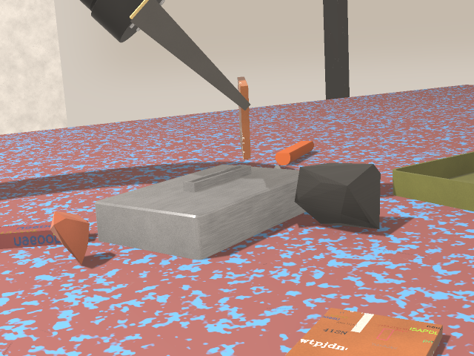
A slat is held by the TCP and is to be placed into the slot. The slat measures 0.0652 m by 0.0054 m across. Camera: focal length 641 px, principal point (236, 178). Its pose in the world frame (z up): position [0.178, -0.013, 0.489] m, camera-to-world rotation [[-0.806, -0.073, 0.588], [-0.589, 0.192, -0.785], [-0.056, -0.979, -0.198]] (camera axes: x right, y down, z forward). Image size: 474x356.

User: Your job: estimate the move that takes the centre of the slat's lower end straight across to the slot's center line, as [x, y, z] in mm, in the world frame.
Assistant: [17.7, 11.2, 0.0]
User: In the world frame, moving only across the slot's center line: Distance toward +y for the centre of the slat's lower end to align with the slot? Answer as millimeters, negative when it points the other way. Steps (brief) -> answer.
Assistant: Move to the right ≈ -20.8 mm, along [-0.80, -0.60, 0.00]
Move further from the camera ≈ 1.8 mm, along [0.60, -0.80, 0.00]
y: -20.8 × -0.6 + 1.8 × -0.8 = 11.0 mm
So: 11.0
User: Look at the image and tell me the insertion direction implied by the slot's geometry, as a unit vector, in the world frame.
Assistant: [0.00, 0.00, -1.00]
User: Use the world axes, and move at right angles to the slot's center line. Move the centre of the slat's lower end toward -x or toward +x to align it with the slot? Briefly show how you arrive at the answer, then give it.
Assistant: Move to the right ≈ -20.8 mm, along [-0.80, -0.60, 0.00]
Move further from the camera ≈ 1.8 mm, along [0.60, -0.80, 0.00]
x: -20.8 × -0.8 + 1.8 × 0.6 = 17.7 mm
So: +x
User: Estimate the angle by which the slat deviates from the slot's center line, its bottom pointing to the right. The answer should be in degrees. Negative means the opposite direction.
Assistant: -1
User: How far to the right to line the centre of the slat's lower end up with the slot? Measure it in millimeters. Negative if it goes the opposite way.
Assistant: -20.8
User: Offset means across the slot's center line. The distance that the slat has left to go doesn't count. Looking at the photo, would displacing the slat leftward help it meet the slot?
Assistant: Yes
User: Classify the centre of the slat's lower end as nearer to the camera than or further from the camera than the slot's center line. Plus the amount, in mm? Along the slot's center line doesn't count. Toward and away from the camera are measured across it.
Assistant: Hard to tell from this view: somewhere between 9.0 mm nearer and 8.0 mm further. I'd look again from closer, or from another side.
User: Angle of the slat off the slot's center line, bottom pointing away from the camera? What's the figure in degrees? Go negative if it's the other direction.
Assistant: 3
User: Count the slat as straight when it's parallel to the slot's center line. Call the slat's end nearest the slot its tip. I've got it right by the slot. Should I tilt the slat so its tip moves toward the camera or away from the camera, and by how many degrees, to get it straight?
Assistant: Tip toward the camera, 3°
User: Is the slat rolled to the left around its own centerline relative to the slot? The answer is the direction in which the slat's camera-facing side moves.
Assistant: No
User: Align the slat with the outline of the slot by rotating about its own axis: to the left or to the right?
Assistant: Left
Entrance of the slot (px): (218, 173)
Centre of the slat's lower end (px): (245, 149)
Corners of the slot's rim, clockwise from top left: (187, 181), (240, 165), (247, 165), (193, 182)
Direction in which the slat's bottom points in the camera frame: [0.04, 0.97, 0.25]
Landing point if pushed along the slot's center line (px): (246, 172)
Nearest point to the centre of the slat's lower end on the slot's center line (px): (217, 151)
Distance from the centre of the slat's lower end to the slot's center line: 20.9 mm
